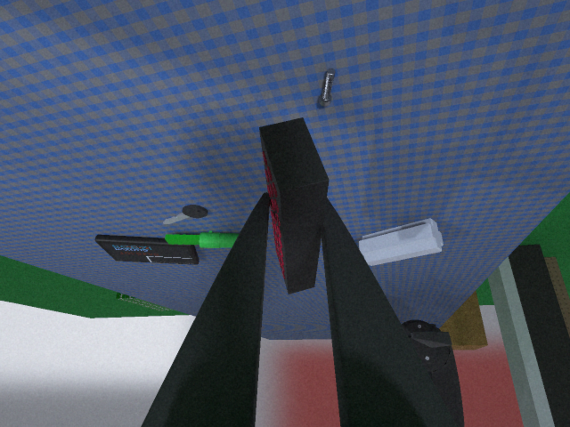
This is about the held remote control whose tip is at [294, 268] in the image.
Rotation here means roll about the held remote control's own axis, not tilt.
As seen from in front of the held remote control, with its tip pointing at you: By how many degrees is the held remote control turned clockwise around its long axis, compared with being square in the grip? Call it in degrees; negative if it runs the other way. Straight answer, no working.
16
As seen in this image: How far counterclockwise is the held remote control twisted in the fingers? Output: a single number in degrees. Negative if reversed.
16
